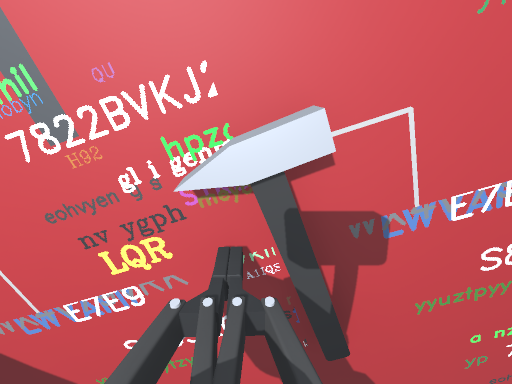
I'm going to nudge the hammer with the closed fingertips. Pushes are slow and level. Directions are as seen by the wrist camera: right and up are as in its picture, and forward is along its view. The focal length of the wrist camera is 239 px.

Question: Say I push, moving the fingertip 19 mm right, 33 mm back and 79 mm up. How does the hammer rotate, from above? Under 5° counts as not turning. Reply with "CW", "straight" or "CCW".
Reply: CW

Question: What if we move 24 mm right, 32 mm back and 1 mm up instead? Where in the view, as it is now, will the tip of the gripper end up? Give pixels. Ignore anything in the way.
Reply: [271, 272]
